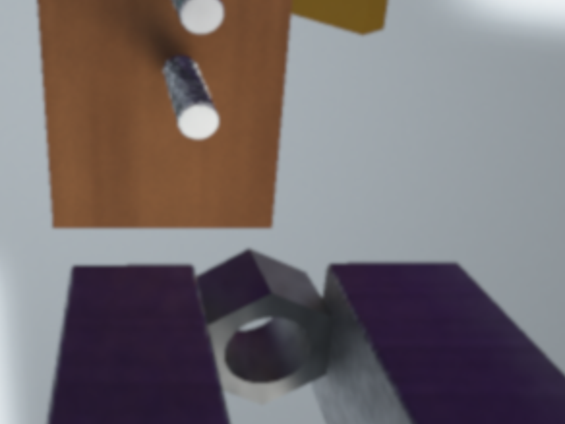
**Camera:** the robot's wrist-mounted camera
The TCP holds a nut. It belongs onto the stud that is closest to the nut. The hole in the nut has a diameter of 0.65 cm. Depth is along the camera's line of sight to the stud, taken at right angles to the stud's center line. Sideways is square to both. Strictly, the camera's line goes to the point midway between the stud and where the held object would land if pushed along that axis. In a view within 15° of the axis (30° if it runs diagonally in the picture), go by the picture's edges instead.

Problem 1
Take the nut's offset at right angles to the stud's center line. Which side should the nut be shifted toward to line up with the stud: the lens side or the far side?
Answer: the far side
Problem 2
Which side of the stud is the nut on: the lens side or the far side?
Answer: the lens side
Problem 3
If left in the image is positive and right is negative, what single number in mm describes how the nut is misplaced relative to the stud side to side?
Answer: +1.4 mm
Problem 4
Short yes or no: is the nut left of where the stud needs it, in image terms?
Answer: Yes
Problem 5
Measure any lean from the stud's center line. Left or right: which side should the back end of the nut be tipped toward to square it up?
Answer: Left
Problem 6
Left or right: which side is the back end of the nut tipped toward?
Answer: Right
